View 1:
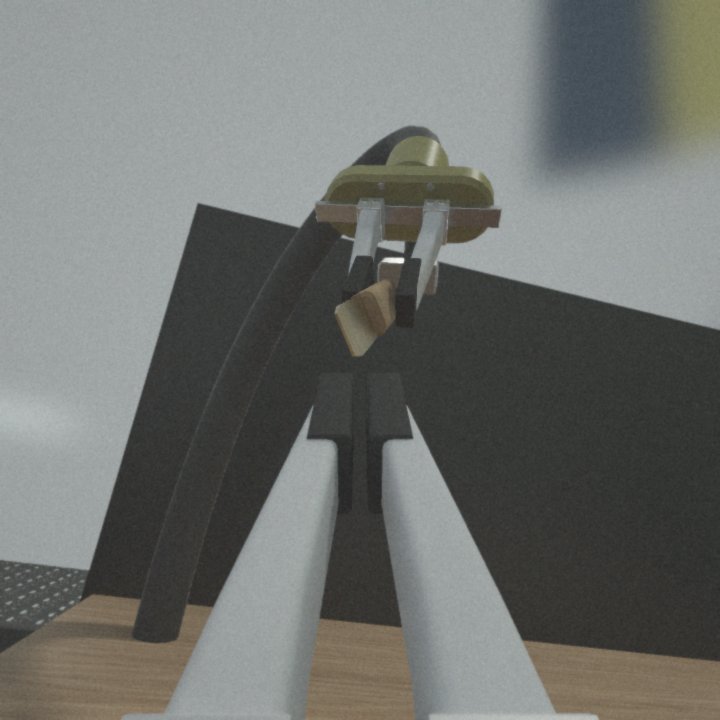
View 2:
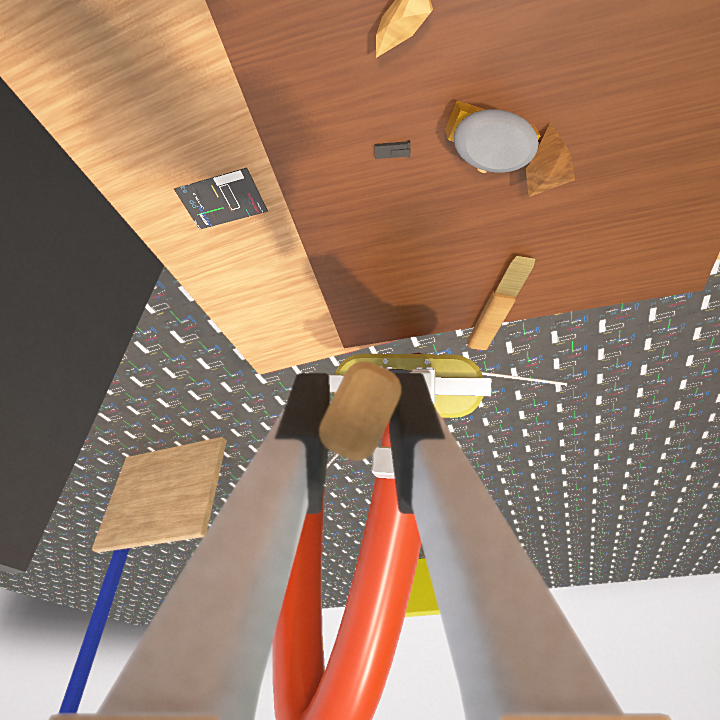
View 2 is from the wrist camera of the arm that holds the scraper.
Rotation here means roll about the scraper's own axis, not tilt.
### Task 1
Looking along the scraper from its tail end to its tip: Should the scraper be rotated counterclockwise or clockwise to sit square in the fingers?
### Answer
Counterclockwise
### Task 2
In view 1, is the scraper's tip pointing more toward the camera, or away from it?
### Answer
Toward
